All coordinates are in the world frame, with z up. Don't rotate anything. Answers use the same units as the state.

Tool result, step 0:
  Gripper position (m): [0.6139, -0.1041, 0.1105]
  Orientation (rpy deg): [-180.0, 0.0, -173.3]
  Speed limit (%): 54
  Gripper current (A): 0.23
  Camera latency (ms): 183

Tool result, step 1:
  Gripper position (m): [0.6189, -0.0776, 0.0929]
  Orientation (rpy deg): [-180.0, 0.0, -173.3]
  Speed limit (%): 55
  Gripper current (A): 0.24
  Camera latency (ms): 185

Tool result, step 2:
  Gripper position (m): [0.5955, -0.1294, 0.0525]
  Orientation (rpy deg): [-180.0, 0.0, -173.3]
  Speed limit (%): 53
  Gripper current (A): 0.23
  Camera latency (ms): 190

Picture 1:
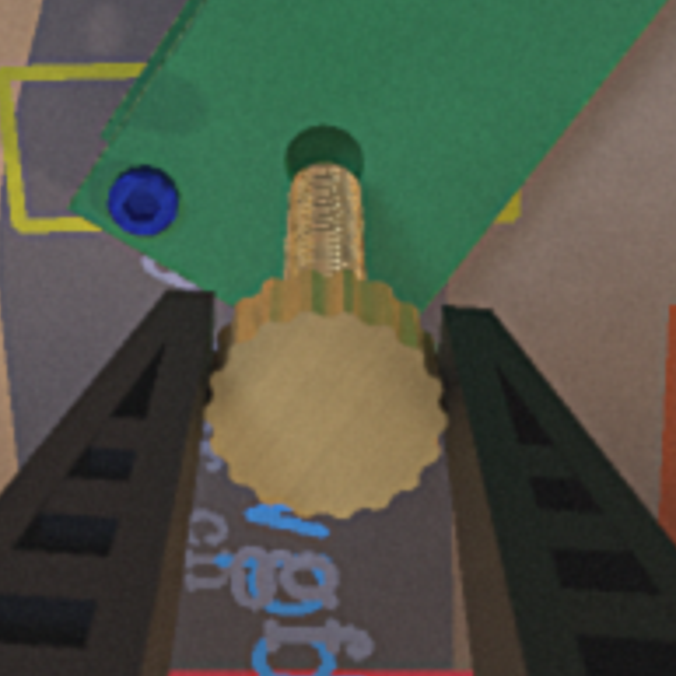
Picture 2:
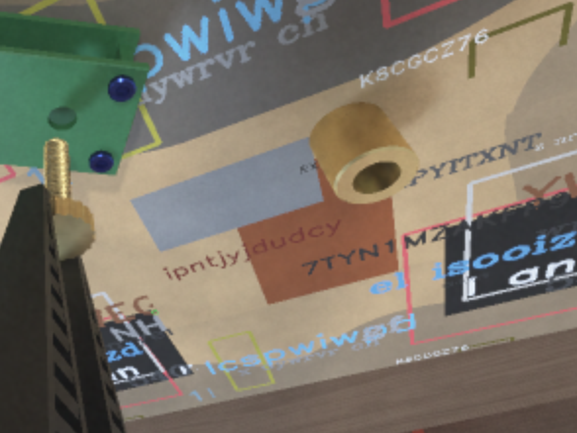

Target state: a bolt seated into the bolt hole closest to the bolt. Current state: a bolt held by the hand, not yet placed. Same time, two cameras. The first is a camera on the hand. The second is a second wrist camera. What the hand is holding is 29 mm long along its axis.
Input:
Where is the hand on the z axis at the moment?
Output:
0.0525
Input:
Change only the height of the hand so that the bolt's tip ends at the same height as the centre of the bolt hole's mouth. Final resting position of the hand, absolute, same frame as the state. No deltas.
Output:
[0.5955, -0.1294, 0.0423]
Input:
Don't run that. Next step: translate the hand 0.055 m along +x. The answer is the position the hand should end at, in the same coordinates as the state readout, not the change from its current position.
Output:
[0.6505, -0.1294, 0.0525]
